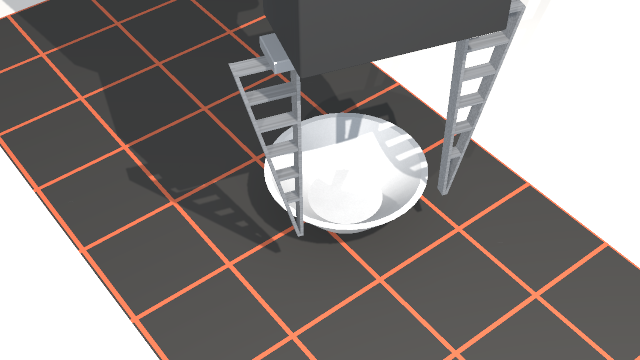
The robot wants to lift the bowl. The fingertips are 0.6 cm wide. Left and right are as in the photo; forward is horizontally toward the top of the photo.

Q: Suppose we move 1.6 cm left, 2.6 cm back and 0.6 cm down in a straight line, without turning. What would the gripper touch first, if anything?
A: Nothing
